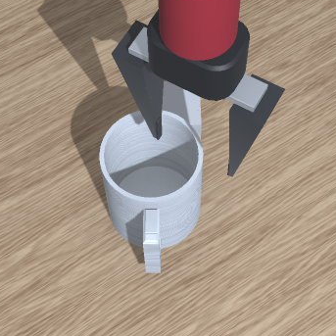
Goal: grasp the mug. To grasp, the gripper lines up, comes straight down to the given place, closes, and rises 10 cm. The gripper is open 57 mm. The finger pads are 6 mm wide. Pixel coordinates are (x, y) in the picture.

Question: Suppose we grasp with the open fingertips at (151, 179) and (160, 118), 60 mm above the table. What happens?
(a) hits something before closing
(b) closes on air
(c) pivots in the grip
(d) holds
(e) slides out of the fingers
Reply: d
